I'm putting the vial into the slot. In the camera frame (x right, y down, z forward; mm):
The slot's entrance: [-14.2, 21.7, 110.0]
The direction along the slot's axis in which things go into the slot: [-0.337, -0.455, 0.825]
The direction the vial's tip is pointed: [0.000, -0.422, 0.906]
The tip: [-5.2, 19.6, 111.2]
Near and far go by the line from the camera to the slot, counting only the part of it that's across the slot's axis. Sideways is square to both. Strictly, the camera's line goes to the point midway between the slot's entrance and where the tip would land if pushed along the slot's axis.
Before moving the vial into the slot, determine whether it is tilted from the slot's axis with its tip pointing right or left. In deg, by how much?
Right, 18°
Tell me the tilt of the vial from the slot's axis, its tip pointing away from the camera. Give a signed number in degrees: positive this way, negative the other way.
9
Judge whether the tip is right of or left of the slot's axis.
Right
